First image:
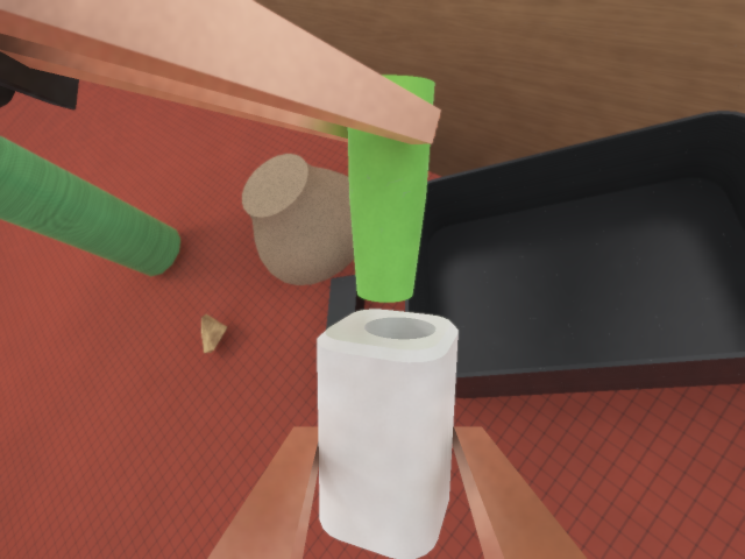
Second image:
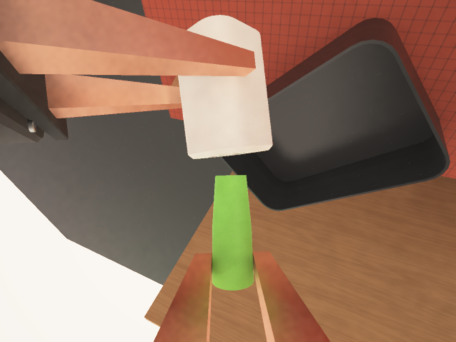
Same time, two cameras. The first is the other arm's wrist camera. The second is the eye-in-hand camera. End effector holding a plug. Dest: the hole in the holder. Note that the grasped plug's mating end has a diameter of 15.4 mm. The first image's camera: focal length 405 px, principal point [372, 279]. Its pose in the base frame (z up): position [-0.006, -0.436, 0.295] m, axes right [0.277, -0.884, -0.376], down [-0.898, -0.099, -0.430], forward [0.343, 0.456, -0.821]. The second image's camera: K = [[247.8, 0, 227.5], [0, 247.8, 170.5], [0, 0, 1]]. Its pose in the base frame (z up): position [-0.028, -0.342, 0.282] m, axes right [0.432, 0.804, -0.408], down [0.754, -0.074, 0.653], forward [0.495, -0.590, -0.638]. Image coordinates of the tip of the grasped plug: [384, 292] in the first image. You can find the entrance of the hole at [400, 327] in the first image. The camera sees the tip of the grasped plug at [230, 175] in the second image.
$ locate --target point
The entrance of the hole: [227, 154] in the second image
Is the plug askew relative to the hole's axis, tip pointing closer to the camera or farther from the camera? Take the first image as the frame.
farther

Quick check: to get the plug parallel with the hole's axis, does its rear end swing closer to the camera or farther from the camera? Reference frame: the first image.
farther
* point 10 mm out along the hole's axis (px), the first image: [401, 283]

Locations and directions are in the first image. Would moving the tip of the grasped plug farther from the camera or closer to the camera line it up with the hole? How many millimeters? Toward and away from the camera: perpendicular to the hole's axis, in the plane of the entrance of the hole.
1.7 mm farther
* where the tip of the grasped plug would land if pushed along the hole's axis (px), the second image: [228, 154]
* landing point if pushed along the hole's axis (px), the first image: [384, 329]

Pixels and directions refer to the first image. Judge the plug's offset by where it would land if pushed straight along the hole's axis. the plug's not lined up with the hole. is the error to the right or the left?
to the left

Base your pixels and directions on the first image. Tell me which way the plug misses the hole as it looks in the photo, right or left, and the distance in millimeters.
Left, 3.5 millimeters
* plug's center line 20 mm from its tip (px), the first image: [387, 198]
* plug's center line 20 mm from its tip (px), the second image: [231, 226]
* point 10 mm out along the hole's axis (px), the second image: [230, 179]
